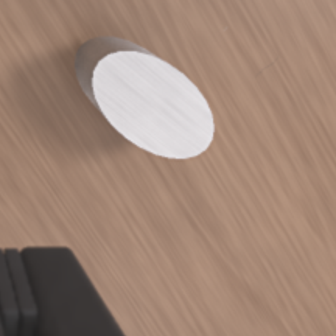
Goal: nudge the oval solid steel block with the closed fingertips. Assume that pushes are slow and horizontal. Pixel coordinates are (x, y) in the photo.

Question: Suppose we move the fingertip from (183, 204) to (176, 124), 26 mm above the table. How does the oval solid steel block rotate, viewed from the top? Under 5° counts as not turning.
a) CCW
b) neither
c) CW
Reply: a
